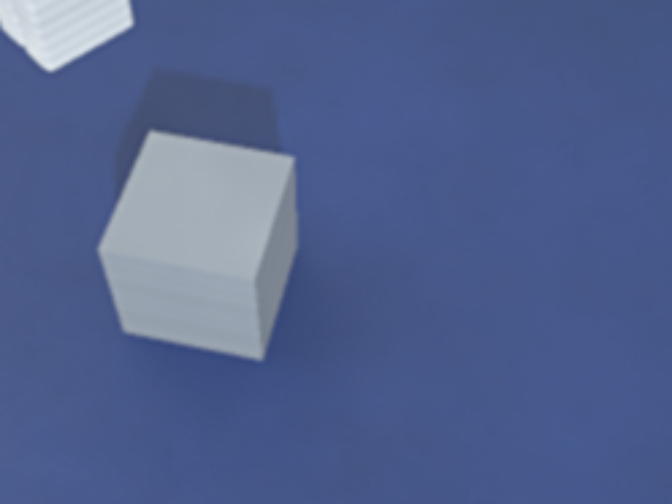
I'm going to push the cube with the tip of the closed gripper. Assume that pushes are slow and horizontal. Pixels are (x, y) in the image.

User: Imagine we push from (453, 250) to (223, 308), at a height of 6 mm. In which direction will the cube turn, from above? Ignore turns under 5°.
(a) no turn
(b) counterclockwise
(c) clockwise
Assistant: c

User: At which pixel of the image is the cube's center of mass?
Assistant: (206, 246)

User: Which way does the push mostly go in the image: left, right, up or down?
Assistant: left
